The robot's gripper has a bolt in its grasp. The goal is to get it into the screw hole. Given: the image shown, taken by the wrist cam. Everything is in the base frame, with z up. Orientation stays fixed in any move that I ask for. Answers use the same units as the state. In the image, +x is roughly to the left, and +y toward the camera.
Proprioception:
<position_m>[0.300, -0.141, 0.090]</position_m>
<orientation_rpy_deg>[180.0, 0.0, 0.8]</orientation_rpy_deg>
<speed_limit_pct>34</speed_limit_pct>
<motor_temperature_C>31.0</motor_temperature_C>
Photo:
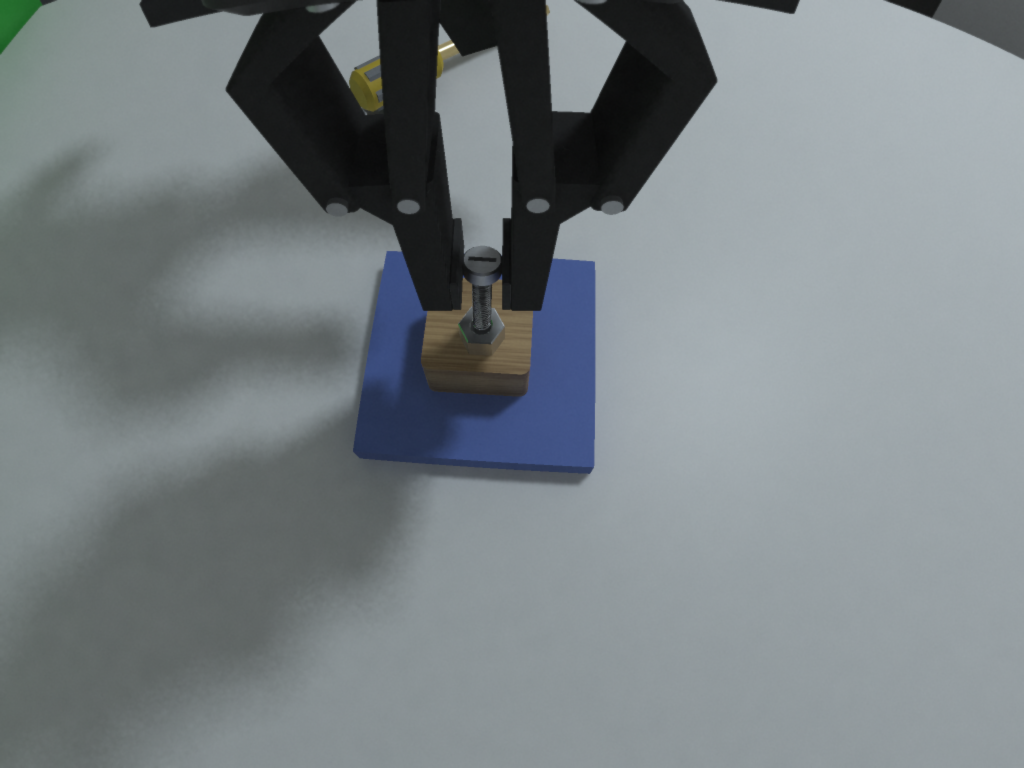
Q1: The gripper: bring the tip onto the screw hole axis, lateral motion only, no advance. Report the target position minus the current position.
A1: [0.000, 0.000, 0.000]
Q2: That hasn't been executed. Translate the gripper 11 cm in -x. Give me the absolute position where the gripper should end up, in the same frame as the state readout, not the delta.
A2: [0.190, -0.141, 0.090]
